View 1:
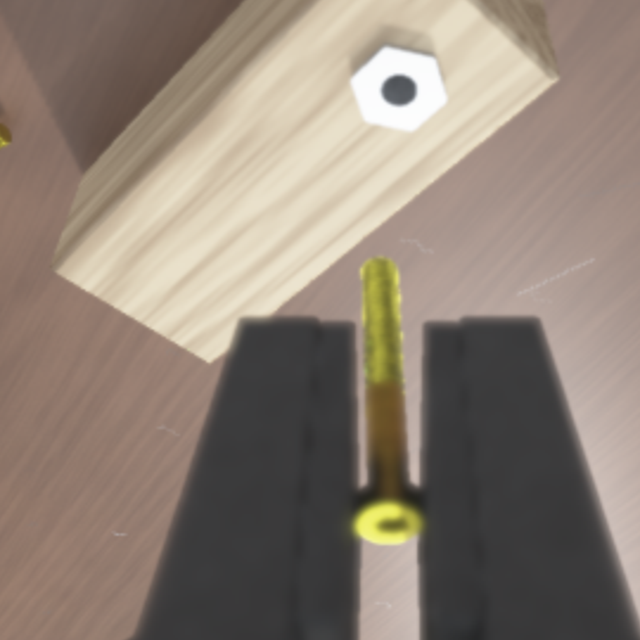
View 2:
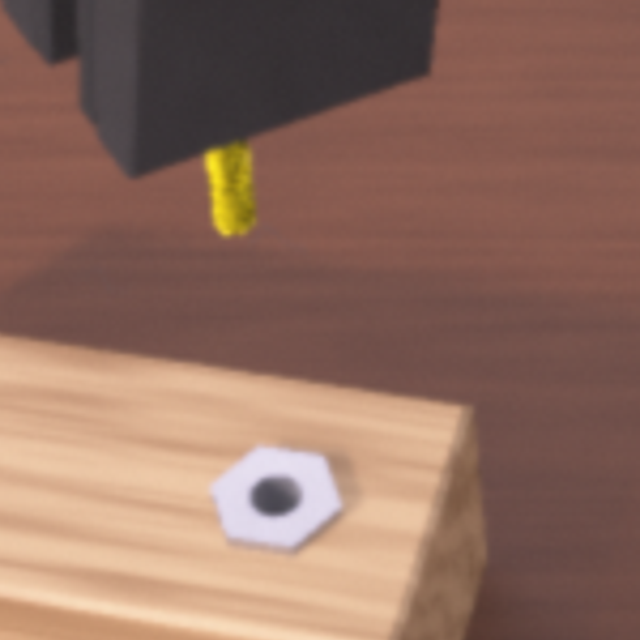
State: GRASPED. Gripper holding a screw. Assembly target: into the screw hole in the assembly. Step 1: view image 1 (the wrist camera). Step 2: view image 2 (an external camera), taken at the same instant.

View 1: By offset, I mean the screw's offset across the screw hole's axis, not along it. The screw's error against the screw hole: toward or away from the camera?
Toward
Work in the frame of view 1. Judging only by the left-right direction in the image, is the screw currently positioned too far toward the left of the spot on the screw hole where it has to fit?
Yes
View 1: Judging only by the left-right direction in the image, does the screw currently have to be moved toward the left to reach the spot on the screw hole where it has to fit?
No
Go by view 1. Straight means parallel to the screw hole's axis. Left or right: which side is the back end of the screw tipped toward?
Right
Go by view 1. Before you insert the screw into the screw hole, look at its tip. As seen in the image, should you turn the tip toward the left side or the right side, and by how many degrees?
The right side, 2 degrees
